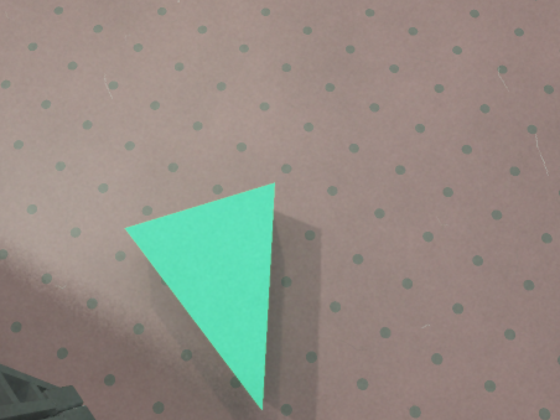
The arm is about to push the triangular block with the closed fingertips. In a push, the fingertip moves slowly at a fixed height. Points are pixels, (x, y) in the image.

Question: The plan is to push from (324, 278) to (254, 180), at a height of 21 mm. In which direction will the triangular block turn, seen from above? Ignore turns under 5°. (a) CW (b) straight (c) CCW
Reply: c

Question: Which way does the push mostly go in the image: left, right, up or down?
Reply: up
